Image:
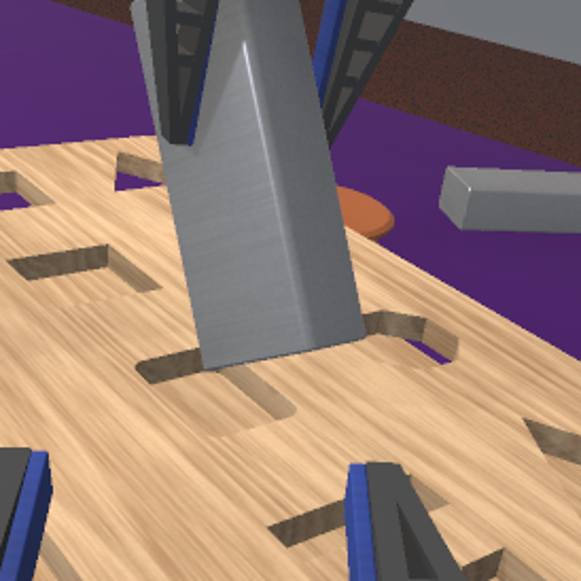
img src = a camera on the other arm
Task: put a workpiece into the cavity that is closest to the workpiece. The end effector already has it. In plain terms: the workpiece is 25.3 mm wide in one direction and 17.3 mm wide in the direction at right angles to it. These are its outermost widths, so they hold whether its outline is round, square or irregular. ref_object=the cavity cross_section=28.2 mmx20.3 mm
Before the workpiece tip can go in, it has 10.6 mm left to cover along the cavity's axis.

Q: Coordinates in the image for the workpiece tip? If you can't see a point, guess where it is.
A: [284, 355]

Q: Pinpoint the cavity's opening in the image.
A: [214, 387]

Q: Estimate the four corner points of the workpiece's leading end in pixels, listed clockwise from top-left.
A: [203, 371], [261, 358], [367, 338], [312, 351]

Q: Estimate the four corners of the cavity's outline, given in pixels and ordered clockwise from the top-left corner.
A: [128, 363], [218, 342], [304, 412], [209, 440]

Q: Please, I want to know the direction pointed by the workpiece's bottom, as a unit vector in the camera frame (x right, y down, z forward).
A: [0.20, 0.98, 0.02]

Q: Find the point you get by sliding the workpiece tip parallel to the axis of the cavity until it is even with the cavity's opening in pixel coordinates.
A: [277, 406]

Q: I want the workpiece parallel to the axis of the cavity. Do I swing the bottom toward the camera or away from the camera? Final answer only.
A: away

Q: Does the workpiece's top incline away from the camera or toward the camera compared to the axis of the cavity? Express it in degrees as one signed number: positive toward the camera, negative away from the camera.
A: -28

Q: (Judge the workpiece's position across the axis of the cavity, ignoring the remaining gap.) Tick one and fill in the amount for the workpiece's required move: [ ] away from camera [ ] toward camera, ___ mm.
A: Away from camera, 3.8 mm

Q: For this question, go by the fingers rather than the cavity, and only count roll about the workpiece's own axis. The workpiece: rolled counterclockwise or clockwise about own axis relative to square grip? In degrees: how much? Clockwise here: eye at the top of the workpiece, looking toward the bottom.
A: counterclockwise, 25°

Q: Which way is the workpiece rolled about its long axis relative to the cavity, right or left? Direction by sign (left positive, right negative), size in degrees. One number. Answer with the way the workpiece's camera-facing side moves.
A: -16

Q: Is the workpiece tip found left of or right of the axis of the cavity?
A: right
